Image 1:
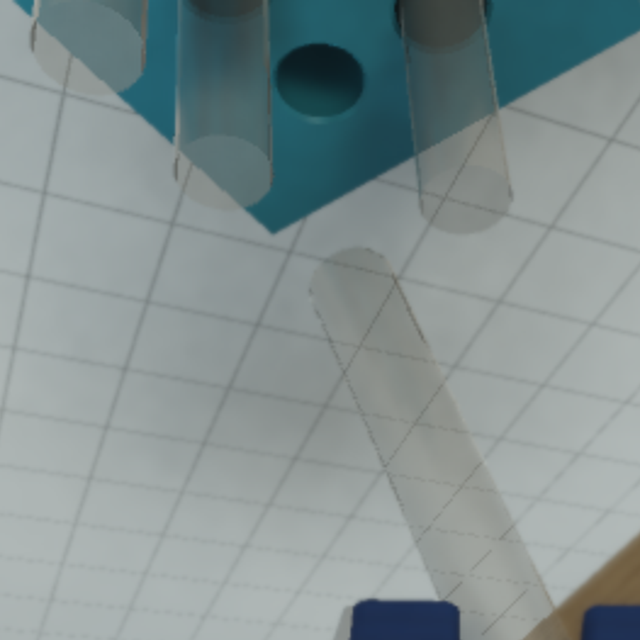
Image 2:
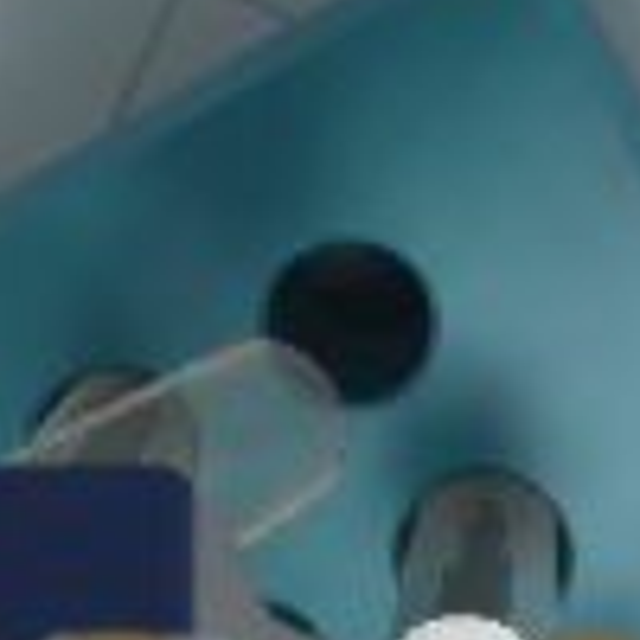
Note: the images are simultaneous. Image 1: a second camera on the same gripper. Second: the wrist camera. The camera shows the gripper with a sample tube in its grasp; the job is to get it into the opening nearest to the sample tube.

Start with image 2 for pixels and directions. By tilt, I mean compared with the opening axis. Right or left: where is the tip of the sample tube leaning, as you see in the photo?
right

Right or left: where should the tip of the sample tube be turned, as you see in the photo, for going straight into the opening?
left

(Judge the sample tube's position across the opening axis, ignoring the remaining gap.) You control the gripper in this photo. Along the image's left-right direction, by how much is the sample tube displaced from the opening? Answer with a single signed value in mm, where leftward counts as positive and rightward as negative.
+1.8 mm

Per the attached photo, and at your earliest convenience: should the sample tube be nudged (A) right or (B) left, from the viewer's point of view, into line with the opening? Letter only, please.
A

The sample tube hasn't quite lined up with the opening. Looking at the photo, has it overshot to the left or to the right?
It has overshot to the left.
